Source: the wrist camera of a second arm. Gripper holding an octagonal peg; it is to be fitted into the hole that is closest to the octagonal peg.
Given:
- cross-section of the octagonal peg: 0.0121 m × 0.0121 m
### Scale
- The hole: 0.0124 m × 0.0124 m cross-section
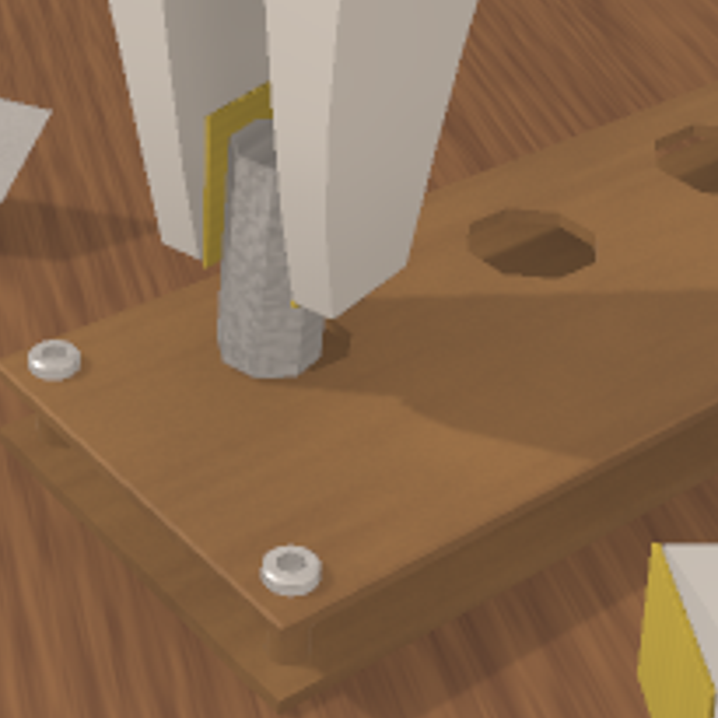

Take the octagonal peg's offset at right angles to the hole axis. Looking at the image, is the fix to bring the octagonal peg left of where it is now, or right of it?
The fix is to bring it right.

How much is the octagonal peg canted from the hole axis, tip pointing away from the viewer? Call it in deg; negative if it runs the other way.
+1

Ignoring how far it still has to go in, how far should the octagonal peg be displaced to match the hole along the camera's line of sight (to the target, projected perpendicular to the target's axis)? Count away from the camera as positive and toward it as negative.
+3.0 mm

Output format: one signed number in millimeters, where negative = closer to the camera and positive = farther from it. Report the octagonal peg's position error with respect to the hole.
-3.0

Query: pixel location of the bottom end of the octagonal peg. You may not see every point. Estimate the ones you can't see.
(268, 349)

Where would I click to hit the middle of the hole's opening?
(300, 340)

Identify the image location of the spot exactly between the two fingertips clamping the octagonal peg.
(283, 264)

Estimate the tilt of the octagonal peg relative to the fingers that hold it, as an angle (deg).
2

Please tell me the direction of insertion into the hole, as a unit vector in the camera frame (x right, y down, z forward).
[-0.02, 0.84, 0.55]

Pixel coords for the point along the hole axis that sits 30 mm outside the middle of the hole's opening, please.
(307, 126)

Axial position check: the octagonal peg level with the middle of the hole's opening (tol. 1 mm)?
yes

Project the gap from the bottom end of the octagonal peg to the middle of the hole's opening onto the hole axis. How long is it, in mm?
0.5 mm

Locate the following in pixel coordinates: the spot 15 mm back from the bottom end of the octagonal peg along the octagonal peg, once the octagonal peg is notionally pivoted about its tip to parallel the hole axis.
(270, 246)

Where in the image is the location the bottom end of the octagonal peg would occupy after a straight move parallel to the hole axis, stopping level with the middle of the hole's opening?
(268, 353)
